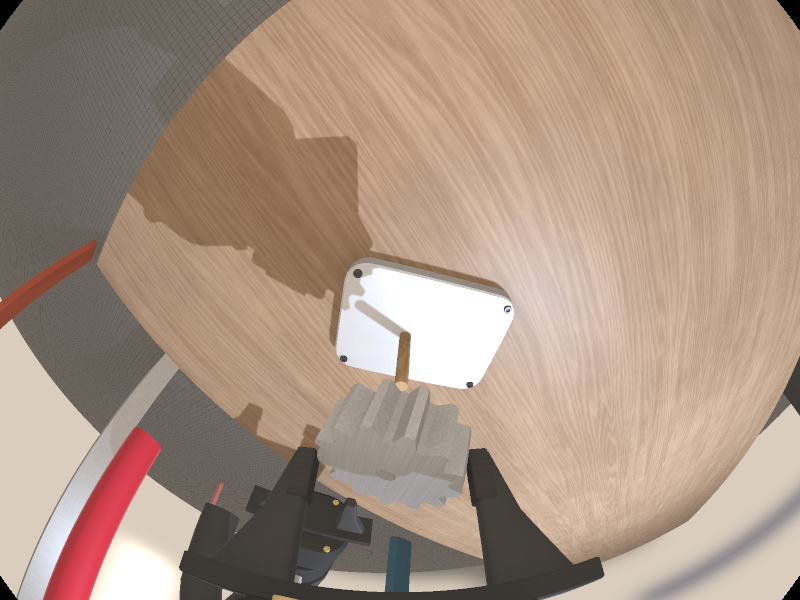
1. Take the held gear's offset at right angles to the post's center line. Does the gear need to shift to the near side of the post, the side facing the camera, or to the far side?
far
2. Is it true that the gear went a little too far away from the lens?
No
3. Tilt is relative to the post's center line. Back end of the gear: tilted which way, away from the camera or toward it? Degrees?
Toward the camera, 1.5°
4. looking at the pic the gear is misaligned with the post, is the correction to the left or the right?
to the left
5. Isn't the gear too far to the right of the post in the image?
Yes
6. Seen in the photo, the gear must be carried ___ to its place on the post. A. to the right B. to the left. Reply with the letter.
B
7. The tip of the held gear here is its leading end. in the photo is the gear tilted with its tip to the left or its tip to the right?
right
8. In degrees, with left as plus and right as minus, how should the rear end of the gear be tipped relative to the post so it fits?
-11.4°
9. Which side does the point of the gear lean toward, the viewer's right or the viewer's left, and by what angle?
The viewer's right, 11.4°
